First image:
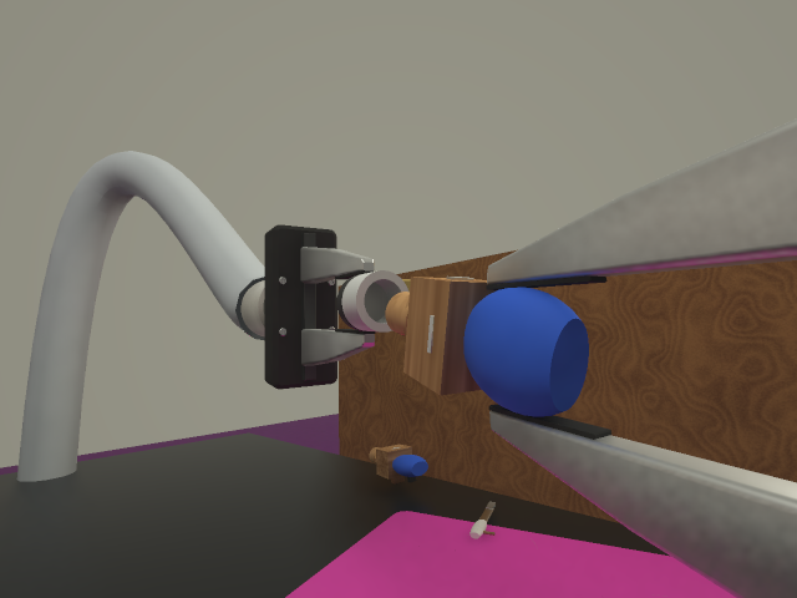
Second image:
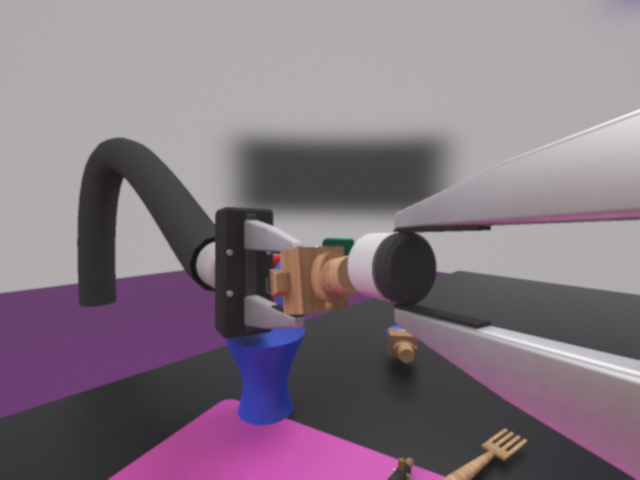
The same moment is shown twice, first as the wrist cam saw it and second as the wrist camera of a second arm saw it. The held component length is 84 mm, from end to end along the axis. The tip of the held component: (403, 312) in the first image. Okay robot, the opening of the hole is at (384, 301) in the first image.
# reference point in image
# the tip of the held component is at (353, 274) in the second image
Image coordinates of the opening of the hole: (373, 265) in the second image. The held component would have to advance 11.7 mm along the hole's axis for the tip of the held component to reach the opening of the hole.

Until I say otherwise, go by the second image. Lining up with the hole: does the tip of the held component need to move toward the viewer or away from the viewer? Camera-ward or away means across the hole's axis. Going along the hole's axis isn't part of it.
Away
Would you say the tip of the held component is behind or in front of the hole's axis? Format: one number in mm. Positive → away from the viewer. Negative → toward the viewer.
-2.0
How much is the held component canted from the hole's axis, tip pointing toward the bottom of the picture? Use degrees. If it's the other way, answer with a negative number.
-10
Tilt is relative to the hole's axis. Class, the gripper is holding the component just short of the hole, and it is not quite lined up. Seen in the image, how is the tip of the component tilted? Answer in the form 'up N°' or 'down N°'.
up 10°
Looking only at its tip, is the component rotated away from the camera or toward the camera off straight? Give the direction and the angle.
Toward the camera, 2°
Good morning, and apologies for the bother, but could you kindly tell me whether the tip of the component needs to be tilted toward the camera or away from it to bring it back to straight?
Away
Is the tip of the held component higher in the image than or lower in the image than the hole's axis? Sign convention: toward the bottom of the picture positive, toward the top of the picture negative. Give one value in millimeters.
5.5
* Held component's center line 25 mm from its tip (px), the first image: (436, 323)
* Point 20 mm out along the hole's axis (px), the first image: (407, 299)
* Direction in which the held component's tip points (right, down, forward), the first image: [-0.50, -0.13, 0.86]
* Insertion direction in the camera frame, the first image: [-0.51, 0.04, 0.86]
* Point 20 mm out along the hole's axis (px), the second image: (347, 262)
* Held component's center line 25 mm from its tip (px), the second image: (326, 278)
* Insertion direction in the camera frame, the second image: [0.50, 0.00, -0.87]
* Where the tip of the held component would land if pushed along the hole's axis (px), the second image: (368, 277)
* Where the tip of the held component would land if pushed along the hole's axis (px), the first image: (389, 312)
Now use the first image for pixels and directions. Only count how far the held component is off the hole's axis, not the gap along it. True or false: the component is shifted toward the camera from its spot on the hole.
False
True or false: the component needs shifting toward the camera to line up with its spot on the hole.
True
